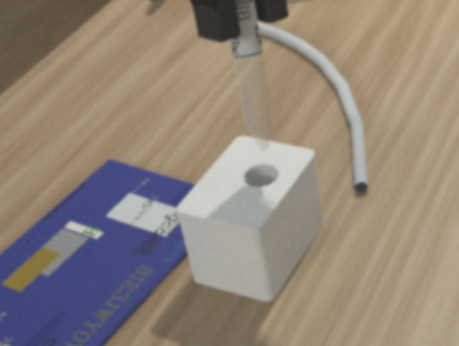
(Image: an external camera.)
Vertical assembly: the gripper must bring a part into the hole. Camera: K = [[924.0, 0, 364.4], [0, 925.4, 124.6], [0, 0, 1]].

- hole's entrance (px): (261, 174)
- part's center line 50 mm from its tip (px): (243, 28)

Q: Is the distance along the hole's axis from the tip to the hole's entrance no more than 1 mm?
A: no
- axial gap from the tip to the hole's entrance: 12 mm
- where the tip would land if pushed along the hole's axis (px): (268, 173)

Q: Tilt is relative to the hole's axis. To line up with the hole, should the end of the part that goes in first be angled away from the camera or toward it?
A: away

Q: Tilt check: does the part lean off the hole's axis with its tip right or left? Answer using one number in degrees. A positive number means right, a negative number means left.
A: 0

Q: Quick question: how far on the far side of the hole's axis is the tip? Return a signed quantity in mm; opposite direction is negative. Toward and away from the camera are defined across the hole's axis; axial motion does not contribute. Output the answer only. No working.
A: 0

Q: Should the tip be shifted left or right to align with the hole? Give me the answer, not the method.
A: left

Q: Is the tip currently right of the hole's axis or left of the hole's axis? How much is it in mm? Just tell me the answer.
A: right, 3 mm
